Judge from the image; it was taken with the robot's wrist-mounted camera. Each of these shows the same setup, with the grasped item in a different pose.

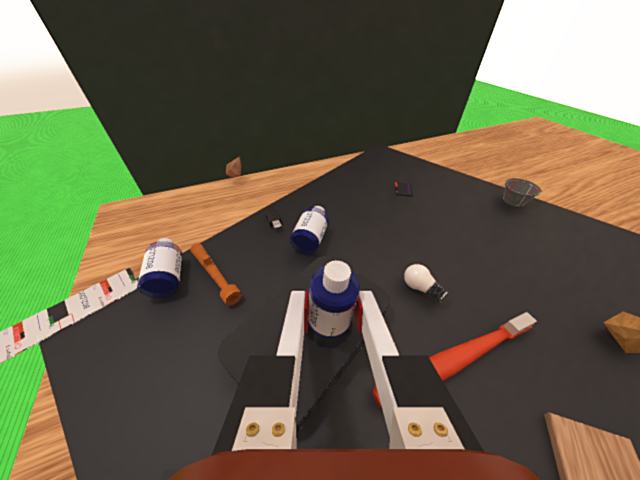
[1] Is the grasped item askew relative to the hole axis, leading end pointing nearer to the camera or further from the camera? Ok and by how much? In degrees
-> 0°
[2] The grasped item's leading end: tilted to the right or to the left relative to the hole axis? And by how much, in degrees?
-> left, 4°
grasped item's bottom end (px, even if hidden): (328, 320)
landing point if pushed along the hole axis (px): (328, 324)

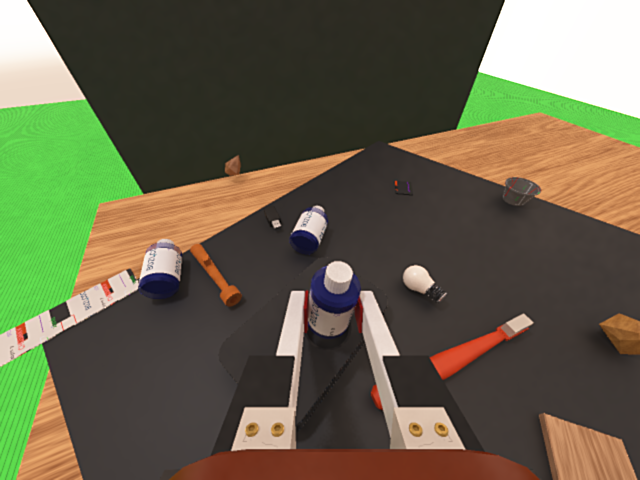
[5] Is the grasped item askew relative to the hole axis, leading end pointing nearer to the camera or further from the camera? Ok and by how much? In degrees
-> nearer, 1°
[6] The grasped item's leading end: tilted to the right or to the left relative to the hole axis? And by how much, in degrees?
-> left, 6°
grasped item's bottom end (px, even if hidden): (327, 319)
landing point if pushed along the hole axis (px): (327, 326)

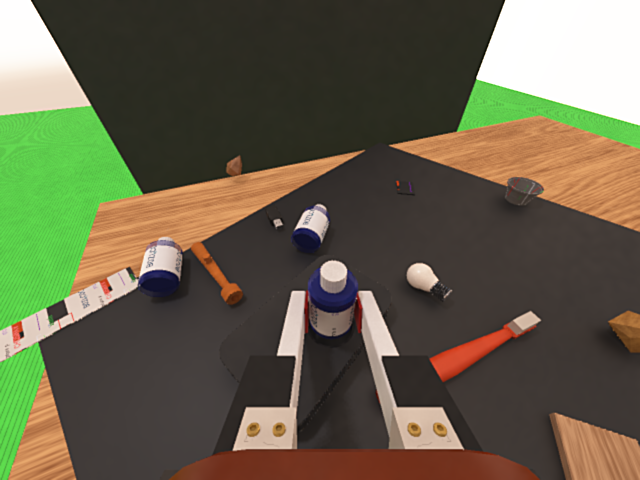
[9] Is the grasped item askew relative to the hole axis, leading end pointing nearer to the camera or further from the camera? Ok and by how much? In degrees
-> 0°
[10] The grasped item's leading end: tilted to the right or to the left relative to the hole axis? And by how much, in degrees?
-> 0°
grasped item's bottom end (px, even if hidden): (330, 320)
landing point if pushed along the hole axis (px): (330, 323)

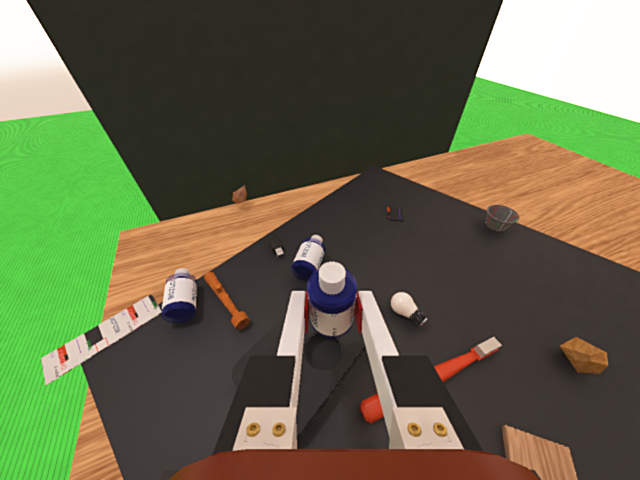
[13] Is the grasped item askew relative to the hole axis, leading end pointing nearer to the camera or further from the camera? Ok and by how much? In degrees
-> further, 1°
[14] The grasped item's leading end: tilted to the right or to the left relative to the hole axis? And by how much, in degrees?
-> right, 1°
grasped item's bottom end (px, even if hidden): (331, 319)
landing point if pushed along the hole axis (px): (330, 349)
